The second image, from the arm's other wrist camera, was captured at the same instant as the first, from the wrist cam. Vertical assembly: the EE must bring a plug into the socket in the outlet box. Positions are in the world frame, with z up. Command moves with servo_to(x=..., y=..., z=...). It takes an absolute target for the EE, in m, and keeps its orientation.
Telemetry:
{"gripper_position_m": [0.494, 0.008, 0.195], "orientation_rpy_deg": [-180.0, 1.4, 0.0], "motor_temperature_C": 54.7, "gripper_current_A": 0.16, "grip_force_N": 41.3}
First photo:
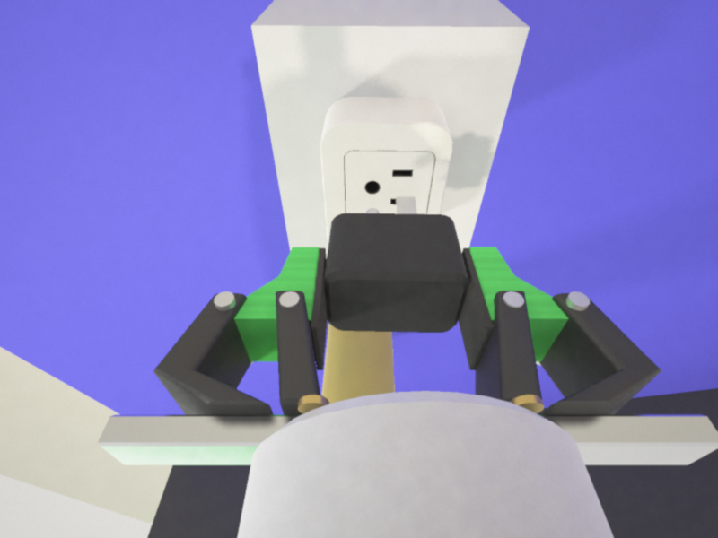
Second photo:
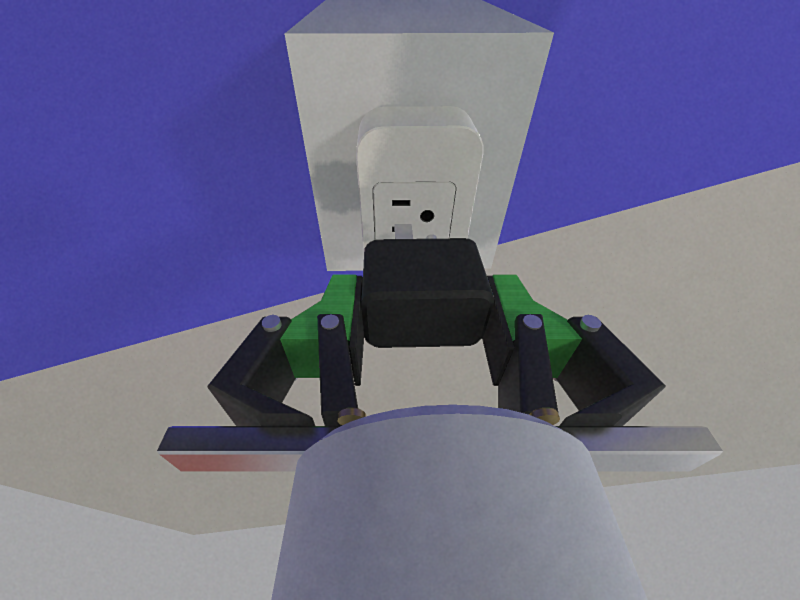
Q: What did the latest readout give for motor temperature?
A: 54.7 C
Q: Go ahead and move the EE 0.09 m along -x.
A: servo_to(x=0.404, y=0.008, z=0.195)
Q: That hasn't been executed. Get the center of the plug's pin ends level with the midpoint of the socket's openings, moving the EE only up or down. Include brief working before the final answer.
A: Now at [0.494, 0.008, 0.195]
Move by [0.000, 0.000, -0.016]
x: 0.494 + 0.000 = 0.494
y: 0.008 + 0.000 = 0.008
z: 0.195 - 0.016 = 0.179
Answer: servo_to(x=0.494, y=0.008, z=0.179)
